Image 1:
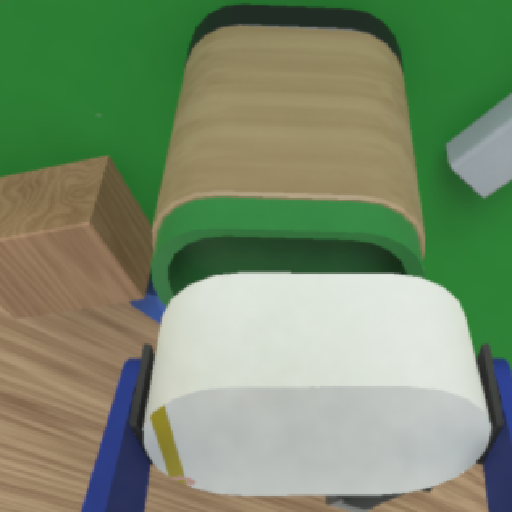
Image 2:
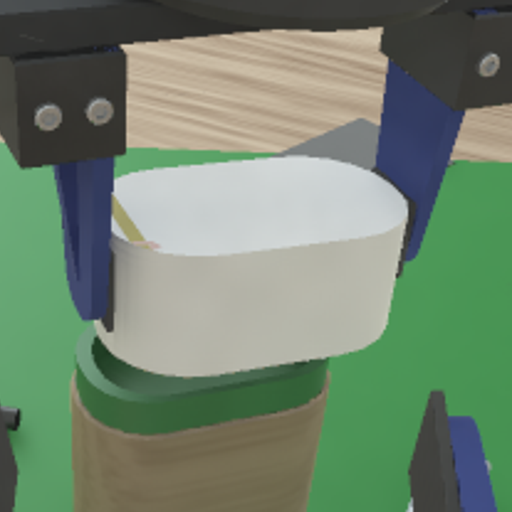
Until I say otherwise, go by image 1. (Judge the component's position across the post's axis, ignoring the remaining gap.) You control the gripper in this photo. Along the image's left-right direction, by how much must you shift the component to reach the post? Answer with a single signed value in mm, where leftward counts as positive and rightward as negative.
+5.4 mm
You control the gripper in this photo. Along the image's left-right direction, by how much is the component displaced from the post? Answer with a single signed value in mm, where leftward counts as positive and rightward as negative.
-5.4 mm
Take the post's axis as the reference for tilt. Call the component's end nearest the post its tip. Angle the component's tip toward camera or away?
toward
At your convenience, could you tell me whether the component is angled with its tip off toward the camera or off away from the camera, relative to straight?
Away
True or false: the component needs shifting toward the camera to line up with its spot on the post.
True
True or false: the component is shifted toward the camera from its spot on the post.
False
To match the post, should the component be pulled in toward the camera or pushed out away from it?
Pulled in
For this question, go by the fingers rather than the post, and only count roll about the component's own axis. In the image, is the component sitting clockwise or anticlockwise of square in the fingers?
clockwise
